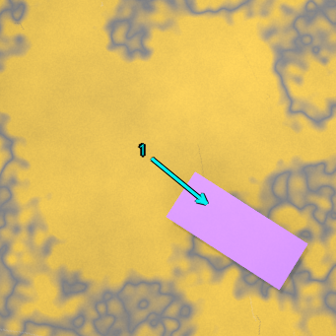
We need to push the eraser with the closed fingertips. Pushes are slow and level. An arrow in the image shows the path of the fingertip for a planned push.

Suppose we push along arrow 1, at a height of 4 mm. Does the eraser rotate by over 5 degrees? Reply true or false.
false
